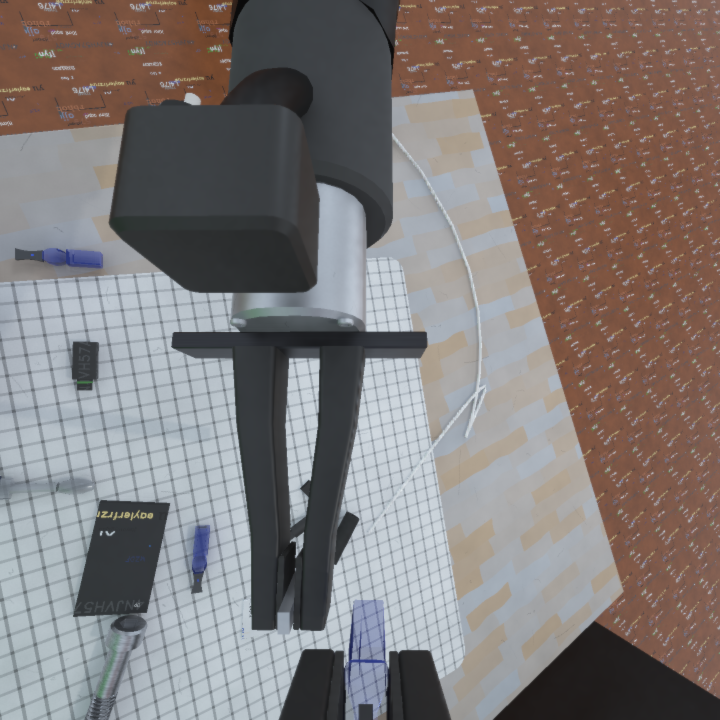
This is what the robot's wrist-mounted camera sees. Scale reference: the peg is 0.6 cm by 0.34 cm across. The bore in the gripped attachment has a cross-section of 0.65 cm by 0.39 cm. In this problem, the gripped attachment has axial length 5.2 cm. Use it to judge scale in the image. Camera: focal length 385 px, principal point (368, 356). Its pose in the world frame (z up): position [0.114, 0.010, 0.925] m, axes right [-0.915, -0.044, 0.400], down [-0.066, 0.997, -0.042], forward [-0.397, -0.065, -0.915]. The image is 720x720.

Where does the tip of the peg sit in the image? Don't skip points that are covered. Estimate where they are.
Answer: (283, 623)
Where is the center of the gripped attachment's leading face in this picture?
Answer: (368, 620)
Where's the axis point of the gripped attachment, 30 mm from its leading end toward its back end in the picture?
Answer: (366, 702)
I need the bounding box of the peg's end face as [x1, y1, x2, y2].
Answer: [277, 612, 289, 634]
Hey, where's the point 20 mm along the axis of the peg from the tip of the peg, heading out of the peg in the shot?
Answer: (263, 676)
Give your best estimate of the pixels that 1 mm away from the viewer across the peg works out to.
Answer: 3.6
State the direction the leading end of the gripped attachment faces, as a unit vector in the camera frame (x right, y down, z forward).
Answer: [0.02, 0.11, 0.99]
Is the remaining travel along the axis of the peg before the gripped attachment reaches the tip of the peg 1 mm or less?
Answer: Yes
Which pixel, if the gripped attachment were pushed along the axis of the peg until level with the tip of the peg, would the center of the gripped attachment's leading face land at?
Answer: (368, 619)
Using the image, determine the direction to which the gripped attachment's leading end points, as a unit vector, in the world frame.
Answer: [-0.42, 0.05, -0.91]
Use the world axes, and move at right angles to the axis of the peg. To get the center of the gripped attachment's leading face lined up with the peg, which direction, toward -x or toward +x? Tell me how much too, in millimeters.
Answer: +x, 22 mm
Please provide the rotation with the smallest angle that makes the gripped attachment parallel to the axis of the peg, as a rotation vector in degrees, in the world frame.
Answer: [-2, 0, 1]
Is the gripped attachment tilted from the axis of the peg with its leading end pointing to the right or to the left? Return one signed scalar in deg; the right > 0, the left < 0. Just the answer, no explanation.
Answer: 1
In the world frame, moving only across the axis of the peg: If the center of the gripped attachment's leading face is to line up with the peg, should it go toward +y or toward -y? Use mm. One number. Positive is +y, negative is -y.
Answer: 2
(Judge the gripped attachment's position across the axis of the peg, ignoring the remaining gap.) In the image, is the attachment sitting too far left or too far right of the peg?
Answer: Right
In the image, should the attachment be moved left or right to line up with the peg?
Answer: Left
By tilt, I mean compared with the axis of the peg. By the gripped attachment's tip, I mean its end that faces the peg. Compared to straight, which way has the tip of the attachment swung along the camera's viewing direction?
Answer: Away from the camera
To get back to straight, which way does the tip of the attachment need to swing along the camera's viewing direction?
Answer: Toward the camera
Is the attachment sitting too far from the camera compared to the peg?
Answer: No
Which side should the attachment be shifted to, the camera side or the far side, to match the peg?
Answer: The far side, 6 mm.
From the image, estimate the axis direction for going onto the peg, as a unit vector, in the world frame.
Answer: [-0.41, 0.00, -0.91]
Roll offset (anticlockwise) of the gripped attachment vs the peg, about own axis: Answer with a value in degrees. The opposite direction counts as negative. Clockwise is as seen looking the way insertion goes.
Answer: 0
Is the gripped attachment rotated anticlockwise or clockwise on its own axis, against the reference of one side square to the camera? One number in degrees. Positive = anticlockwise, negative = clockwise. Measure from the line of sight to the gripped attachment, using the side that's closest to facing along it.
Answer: 2
